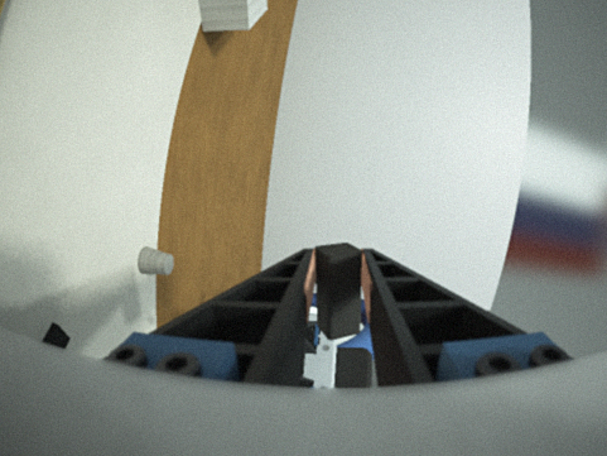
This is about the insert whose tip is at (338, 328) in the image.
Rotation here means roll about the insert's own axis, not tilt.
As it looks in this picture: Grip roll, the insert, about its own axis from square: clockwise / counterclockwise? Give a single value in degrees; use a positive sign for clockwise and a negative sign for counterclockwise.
-24
